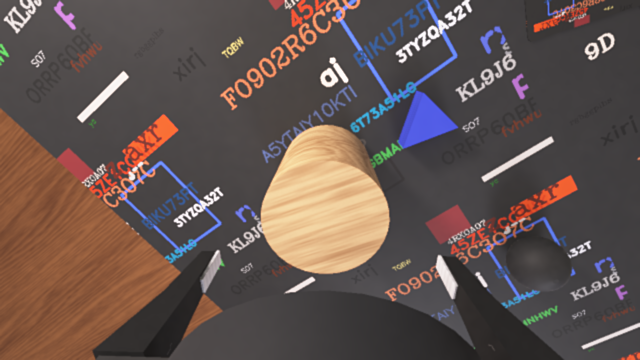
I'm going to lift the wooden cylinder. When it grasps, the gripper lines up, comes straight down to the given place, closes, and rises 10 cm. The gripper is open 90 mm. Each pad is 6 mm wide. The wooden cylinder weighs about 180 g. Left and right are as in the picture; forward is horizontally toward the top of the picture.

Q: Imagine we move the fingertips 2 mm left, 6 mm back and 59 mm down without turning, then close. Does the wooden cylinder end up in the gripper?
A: Yes.
